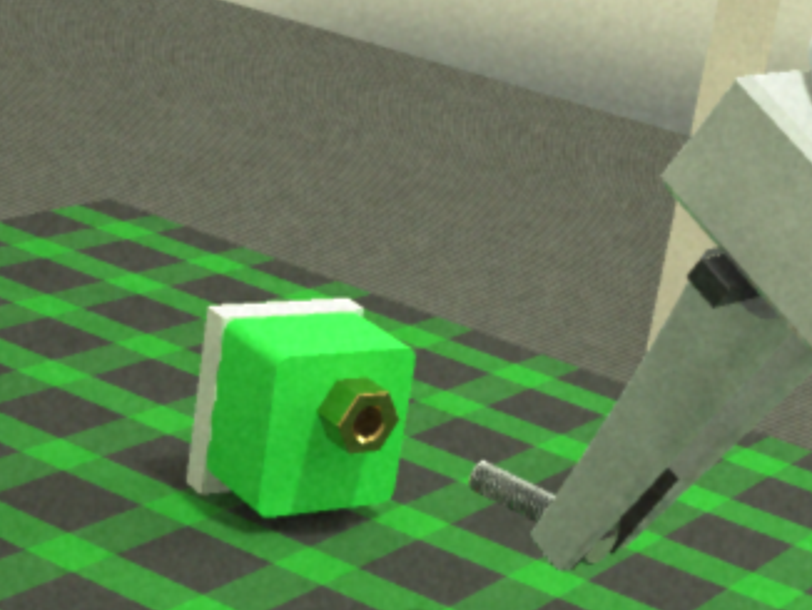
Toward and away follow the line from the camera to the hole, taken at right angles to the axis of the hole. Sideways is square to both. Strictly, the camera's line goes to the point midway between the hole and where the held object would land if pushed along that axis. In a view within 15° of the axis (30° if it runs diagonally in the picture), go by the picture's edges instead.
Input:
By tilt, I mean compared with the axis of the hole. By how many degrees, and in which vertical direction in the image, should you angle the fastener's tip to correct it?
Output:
8° up
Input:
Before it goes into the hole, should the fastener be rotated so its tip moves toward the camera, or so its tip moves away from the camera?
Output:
It should be rotated so its tip moves away from the camera.
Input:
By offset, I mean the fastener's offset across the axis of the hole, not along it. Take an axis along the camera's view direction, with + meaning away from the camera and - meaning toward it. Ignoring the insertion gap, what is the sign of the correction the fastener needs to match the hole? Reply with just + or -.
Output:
+
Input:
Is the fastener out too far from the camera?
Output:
No
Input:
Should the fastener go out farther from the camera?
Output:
Yes
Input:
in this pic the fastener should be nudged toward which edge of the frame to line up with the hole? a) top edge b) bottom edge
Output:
b
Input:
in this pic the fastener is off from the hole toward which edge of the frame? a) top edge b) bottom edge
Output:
a
